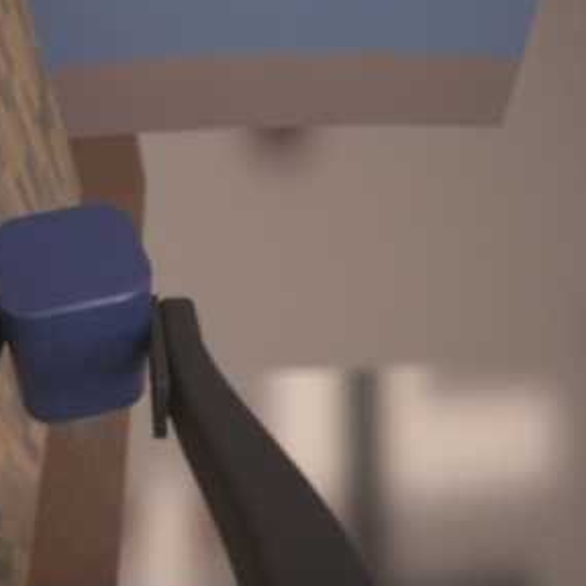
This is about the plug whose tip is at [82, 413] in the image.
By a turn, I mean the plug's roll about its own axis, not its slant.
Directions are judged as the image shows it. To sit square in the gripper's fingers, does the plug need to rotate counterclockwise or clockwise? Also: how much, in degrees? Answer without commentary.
15 degrees clockwise

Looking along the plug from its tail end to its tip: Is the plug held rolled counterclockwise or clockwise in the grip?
Counterclockwise

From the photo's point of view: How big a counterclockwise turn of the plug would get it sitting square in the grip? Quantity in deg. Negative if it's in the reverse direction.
-15

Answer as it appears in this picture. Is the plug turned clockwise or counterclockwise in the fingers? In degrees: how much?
15 degrees counterclockwise
